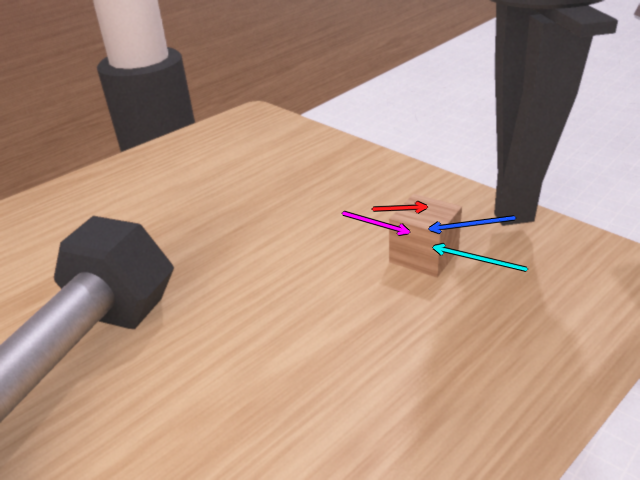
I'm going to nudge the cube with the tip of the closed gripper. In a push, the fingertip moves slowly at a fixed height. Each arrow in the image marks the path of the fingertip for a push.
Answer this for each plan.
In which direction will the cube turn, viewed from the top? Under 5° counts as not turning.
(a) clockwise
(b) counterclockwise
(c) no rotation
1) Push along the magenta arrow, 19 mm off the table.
b
